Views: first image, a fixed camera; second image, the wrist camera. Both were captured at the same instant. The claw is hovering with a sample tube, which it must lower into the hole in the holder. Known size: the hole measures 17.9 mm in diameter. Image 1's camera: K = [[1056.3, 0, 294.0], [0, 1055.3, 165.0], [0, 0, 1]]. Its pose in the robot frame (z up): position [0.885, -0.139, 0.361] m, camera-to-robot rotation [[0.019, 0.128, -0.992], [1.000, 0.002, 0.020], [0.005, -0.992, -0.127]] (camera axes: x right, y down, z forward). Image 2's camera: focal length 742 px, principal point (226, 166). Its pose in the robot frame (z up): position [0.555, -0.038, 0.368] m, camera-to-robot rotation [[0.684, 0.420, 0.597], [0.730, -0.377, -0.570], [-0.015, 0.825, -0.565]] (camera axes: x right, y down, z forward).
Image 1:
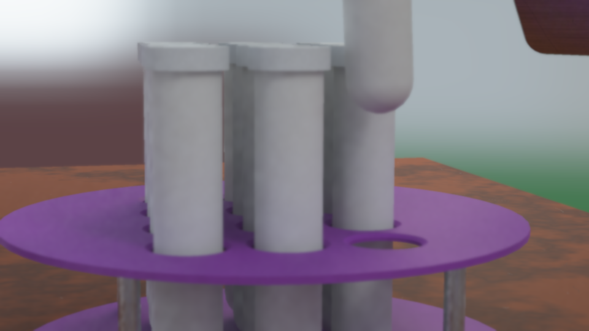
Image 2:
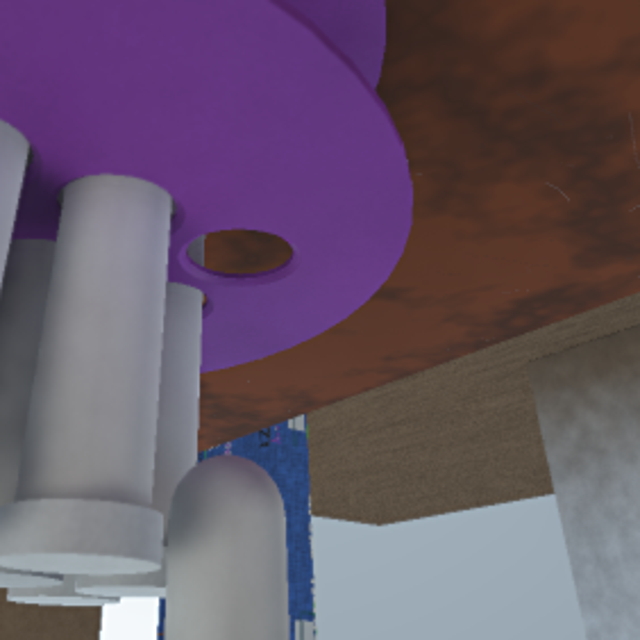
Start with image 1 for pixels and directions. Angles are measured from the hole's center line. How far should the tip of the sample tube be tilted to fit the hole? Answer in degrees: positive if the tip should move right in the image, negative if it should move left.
-3°
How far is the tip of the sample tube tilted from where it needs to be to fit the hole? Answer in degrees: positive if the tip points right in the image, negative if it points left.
+3°
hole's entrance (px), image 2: (239, 259)
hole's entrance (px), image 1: (385, 240)
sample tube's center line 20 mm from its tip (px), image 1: (377, 28)
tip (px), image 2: (226, 456)
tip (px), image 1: (380, 112)
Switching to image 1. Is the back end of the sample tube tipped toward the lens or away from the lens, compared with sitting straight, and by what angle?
Toward the lens, 5°
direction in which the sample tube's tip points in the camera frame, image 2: [0.00, -0.88, 0.48]
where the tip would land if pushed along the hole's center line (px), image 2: (229, 260)
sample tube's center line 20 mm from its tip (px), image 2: (226, 621)
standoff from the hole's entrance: 30.9 mm
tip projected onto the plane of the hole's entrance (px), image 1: (378, 240)
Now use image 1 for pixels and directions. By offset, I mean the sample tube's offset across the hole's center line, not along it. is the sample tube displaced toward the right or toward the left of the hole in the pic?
toward the left
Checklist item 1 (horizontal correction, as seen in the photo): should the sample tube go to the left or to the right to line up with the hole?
Right
